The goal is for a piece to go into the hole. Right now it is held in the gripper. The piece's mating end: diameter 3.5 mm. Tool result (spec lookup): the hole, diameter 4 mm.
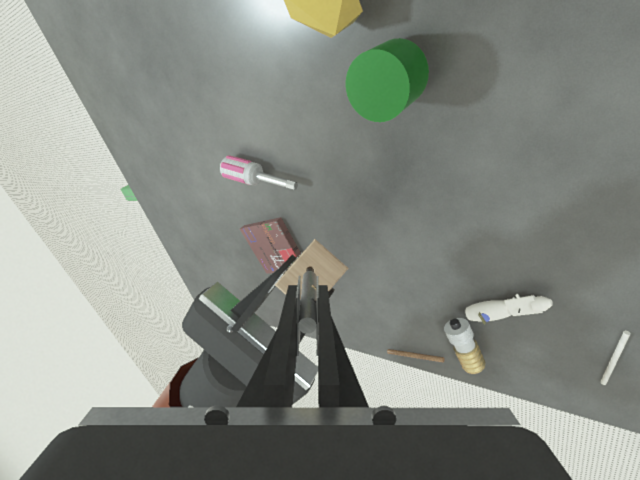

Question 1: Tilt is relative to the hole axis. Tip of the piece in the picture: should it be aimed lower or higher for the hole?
lower
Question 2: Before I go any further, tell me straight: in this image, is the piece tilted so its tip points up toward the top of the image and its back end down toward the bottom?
Yes
